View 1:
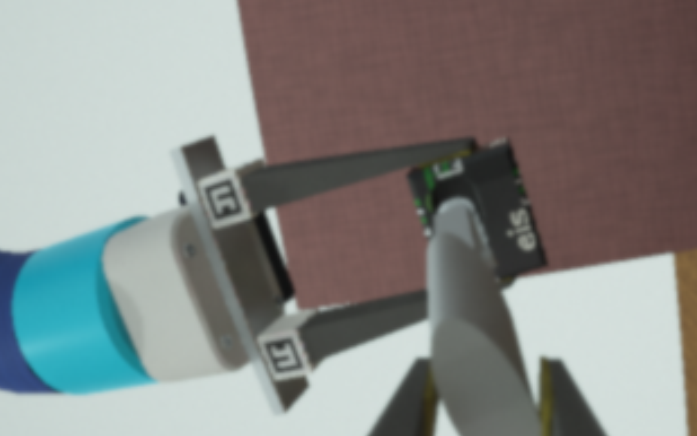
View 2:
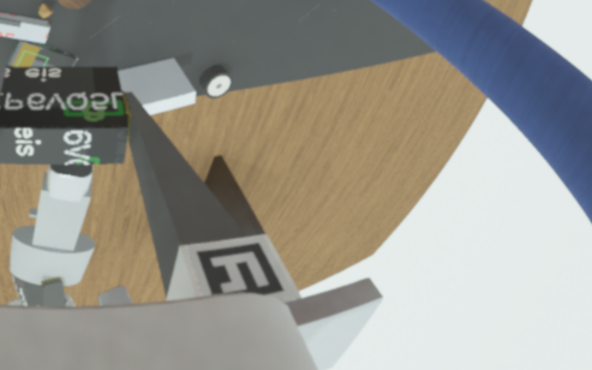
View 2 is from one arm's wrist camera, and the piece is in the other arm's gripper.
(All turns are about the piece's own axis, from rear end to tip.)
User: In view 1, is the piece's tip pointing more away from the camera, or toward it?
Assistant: away

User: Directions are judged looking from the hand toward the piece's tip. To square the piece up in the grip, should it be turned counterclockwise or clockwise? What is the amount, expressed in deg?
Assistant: 23° clockwise
